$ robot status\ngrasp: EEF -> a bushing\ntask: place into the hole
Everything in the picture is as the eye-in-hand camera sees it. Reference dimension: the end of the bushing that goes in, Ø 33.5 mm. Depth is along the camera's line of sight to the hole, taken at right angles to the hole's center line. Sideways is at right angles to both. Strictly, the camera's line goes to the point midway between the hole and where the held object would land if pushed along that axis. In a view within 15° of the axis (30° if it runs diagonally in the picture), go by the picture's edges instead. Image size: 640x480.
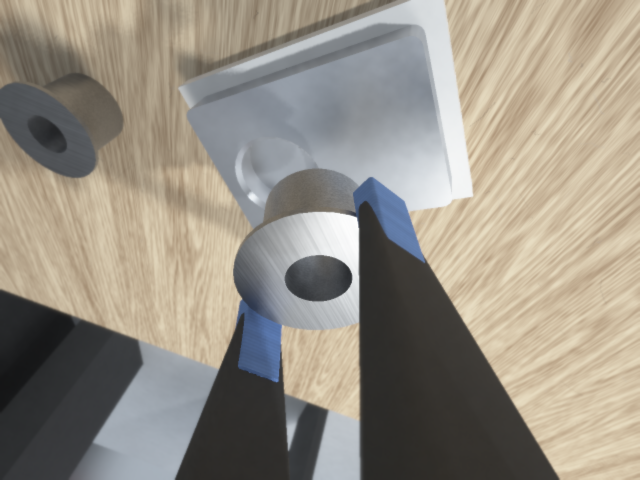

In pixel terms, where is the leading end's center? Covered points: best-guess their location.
[316, 213]
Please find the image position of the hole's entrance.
[278, 179]
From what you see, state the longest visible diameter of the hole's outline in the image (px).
84
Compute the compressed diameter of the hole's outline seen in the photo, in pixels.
64
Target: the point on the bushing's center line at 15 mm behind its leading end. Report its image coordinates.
[317, 244]
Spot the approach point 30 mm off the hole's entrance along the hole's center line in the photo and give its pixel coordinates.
[252, 223]
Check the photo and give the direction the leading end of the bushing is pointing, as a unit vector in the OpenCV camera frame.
[-0.02, -0.66, 0.75]
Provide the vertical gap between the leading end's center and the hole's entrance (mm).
33.8
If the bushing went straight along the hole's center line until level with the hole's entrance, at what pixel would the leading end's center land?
[338, 160]
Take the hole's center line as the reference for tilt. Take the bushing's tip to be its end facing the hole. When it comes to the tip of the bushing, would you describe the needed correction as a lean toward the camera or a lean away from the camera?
Toward
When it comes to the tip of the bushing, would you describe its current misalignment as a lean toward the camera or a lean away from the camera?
Away
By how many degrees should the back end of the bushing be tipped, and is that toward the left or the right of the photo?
13°, toward the left.
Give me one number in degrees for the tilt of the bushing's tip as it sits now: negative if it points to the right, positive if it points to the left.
+13°
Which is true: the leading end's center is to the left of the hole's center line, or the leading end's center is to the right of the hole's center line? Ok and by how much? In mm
18.1 mm right
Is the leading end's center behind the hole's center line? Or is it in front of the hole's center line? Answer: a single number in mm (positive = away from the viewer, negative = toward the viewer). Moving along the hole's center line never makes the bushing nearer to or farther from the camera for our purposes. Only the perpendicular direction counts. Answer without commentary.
-22.5
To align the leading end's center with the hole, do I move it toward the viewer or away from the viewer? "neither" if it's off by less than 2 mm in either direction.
away
